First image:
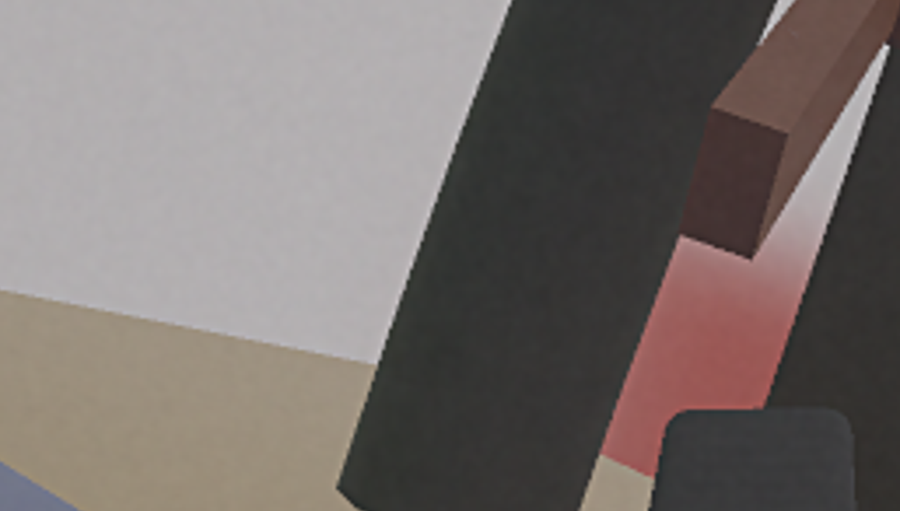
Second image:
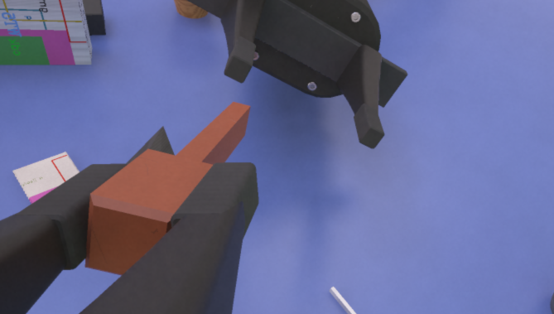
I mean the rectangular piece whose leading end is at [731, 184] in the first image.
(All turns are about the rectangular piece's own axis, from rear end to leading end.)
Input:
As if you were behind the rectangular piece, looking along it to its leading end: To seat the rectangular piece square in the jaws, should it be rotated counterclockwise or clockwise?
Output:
Counterclockwise
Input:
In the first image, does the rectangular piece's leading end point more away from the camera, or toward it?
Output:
Toward
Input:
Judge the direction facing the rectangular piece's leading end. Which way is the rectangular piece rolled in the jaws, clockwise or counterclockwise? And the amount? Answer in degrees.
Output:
15.6° counterclockwise
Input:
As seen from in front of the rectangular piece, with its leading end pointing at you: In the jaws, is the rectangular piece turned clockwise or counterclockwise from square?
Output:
Counterclockwise
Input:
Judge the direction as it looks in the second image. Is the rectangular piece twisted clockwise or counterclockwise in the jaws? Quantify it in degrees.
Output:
15.6° clockwise
